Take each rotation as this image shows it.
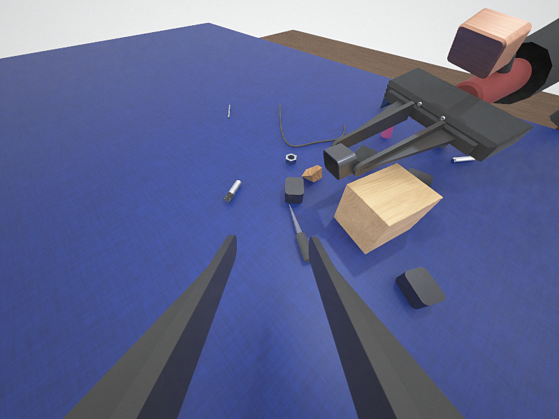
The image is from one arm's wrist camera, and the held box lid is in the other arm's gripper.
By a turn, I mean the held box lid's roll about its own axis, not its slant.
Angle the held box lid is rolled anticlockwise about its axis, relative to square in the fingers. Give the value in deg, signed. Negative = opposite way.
+15.6

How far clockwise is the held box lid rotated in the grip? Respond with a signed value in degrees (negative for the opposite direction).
-15.6
